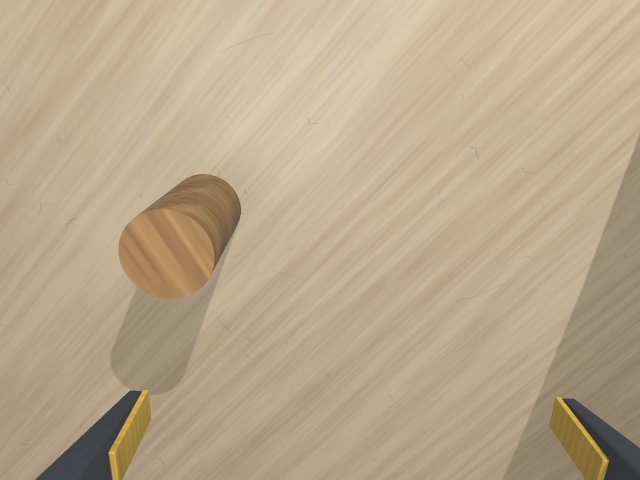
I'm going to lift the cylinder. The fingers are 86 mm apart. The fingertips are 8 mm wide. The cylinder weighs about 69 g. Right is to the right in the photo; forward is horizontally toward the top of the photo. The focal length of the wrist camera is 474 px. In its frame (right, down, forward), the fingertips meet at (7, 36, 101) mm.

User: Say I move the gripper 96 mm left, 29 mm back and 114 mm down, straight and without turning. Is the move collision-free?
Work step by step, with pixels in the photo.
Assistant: Path of the gripper's tip: (352, 407) to (124, 299)
Height above the table: 195 mm to 81 mm
Nothing is in the way.
Answer: Yes

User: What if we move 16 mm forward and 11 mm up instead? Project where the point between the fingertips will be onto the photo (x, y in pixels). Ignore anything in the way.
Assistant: (359, 371)

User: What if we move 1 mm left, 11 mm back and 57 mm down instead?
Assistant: (336, 324)

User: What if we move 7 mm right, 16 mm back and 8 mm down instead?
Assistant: (375, 441)

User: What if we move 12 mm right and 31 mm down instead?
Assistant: (389, 334)
